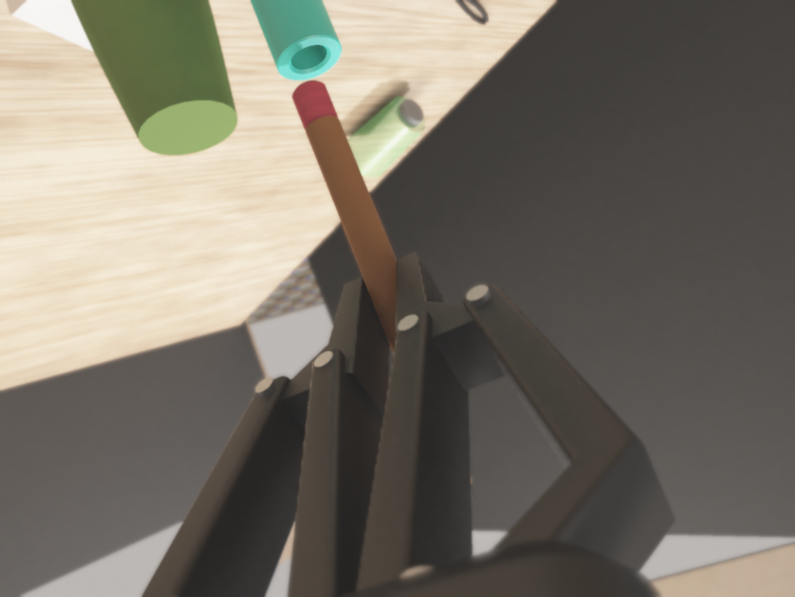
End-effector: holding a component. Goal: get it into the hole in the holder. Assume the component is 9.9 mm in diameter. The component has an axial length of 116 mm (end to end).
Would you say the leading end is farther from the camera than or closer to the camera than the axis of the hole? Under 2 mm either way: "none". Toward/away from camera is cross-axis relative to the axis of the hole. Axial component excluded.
none
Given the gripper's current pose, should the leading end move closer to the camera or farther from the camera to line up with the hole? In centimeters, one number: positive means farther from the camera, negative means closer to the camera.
-0.06
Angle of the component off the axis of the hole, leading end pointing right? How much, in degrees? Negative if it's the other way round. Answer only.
0
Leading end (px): (307, 89)
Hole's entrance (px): (310, 59)
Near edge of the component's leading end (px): (304, 81)
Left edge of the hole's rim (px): (292, 67)
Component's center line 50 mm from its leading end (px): (374, 255)
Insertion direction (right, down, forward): [-0.37, -0.92, 0.13]
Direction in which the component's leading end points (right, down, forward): [-0.37, -0.92, 0.13]
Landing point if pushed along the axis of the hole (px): (298, 66)
